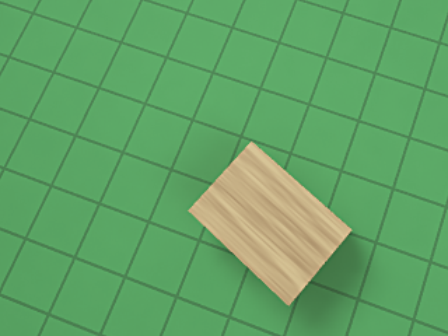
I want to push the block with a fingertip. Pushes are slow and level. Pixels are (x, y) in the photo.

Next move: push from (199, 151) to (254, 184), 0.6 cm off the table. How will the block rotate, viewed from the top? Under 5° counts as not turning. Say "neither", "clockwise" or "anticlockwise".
clockwise
